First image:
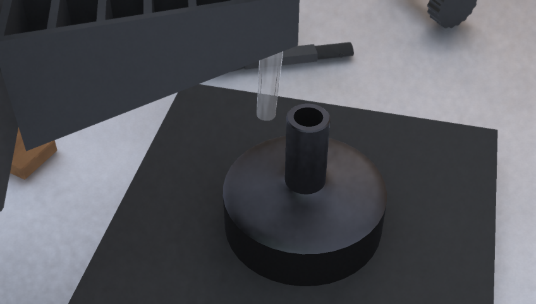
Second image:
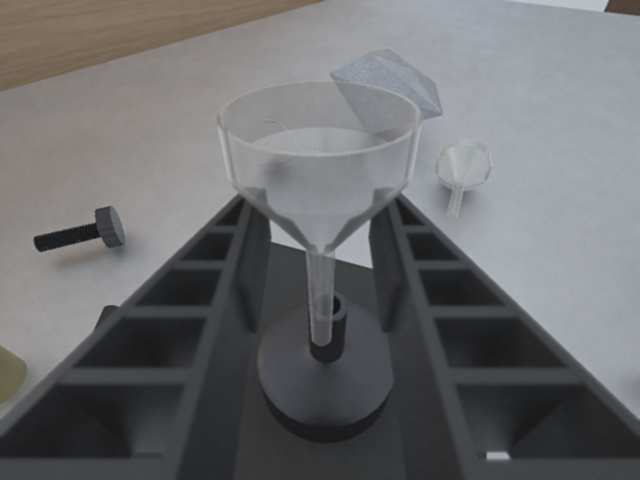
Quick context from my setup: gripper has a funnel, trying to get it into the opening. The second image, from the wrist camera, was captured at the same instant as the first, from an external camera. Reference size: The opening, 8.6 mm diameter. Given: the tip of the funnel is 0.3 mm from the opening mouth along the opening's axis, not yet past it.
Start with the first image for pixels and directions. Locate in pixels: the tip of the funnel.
[265, 114]

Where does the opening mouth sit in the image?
[308, 116]

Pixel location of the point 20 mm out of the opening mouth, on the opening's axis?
[311, 61]

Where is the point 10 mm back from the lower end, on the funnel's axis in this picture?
[268, 87]

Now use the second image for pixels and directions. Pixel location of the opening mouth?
[327, 304]

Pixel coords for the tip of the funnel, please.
[321, 337]

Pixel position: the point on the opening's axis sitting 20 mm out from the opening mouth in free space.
[328, 261]

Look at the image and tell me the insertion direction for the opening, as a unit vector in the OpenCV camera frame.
[0.00, 0.73, 0.69]

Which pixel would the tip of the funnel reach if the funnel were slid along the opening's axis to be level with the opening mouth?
[321, 338]

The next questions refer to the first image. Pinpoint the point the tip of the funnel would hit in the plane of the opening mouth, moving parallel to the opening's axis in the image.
[265, 115]

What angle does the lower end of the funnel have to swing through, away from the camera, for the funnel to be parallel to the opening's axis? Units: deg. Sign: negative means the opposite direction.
1

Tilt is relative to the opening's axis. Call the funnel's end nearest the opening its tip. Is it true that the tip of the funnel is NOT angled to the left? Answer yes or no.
no

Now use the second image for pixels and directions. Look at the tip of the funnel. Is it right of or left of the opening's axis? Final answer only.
Left

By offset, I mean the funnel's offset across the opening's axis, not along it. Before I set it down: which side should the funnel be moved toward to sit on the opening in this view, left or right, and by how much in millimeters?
Right, 2 millimeters
